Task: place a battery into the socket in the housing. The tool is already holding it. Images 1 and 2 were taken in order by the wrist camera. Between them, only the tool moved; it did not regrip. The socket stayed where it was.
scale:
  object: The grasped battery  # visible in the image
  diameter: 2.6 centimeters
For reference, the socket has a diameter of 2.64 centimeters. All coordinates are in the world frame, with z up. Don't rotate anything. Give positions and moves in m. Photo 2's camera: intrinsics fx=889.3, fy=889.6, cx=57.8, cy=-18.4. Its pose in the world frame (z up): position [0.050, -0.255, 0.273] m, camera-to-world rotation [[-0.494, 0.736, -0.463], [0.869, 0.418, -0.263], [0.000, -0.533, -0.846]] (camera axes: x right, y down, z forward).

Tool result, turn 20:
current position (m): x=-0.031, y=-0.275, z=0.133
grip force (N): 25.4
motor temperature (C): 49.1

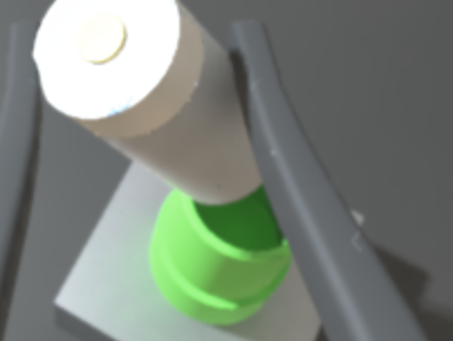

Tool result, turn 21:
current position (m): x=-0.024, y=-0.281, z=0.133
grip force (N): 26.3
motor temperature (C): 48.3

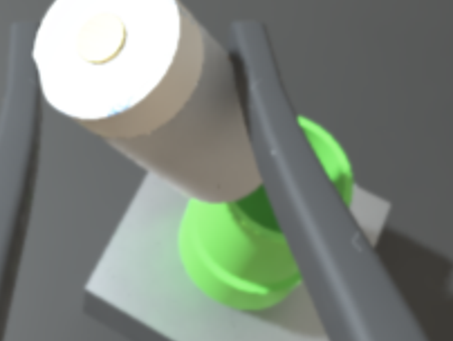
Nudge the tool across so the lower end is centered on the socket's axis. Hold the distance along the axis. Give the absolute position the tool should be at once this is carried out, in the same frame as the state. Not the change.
x=-0.033, y=-0.266, z=0.133
